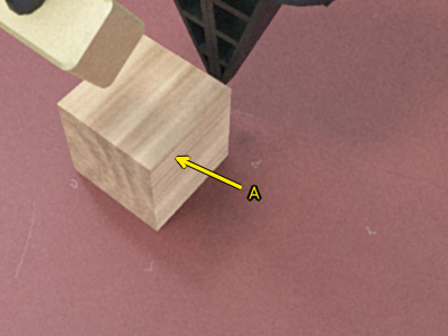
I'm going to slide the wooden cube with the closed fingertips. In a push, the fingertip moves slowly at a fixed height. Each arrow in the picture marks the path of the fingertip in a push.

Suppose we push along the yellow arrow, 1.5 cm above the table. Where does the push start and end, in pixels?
From (240, 187) to (178, 158)

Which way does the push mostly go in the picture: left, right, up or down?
left

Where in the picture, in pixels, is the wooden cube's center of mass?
(148, 131)

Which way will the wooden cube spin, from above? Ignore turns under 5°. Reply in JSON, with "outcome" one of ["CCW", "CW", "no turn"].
{"outcome": "no turn"}
